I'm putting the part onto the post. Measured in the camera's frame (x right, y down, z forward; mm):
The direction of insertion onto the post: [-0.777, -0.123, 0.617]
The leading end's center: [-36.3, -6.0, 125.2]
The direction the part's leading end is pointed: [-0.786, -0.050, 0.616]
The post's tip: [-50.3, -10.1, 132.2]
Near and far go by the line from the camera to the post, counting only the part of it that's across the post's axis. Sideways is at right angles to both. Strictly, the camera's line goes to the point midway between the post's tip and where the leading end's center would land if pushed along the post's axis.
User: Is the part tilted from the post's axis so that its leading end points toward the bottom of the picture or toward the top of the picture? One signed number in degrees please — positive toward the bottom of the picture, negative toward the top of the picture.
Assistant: 4

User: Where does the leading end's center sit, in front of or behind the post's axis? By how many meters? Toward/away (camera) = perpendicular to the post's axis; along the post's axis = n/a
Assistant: Behind, 0.0034 m

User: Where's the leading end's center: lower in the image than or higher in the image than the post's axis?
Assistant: Lower
